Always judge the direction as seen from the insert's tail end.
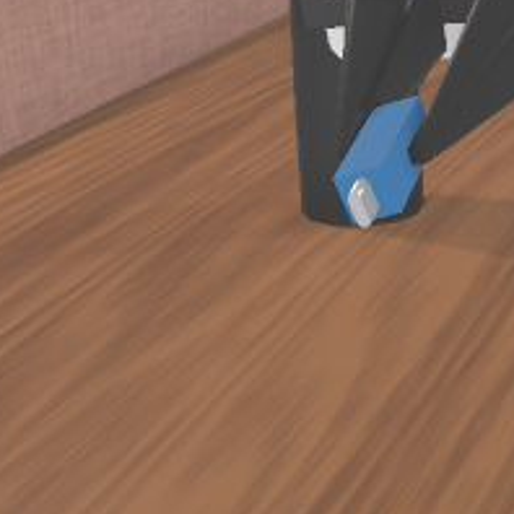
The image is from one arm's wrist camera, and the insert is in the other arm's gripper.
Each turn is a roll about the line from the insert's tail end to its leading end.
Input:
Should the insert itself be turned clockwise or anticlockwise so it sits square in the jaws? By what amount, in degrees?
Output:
13° anticlockwise
